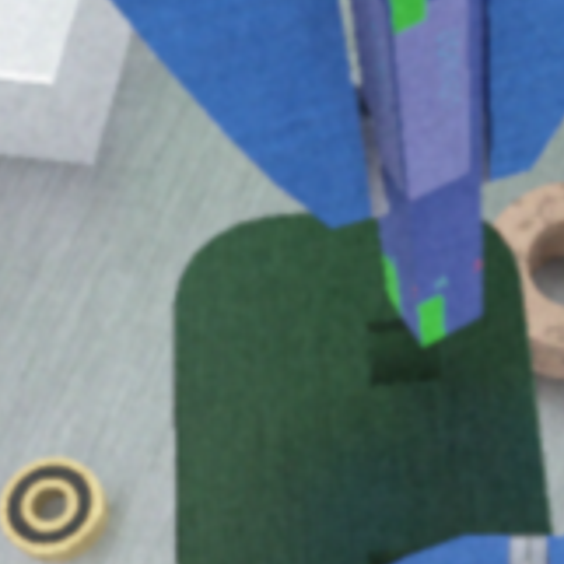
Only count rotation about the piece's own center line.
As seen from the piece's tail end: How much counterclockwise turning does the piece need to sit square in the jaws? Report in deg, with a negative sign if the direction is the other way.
-12
